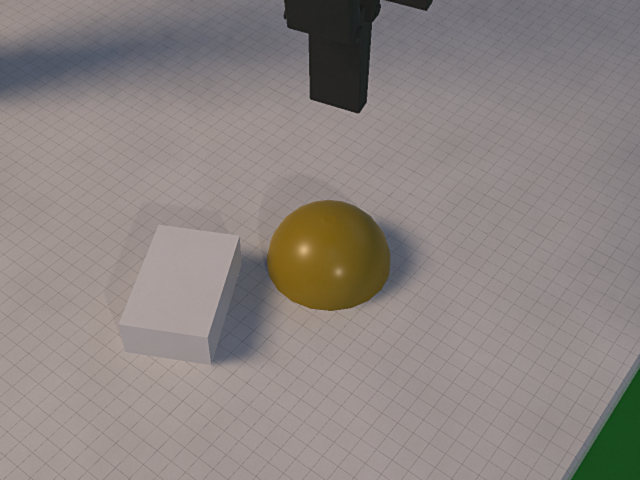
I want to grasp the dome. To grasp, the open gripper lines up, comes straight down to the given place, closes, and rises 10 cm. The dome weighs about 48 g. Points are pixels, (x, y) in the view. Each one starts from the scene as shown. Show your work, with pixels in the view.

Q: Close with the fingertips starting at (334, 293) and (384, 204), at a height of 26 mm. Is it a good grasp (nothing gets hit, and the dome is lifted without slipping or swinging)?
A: Way in: clear.
The fingers overlap it by 6 mm from their tips.
They meet a corner or a slope.
That's too steep for friction to hold.
Answer: No.

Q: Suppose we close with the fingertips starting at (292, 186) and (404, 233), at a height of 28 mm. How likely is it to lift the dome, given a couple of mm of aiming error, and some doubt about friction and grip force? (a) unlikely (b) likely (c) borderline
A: Way in: clear.
The fingers overlap it by 6 mm from their tips.
They meet a corner or a slope.
That's too steep for friction to hold.
Answer: a
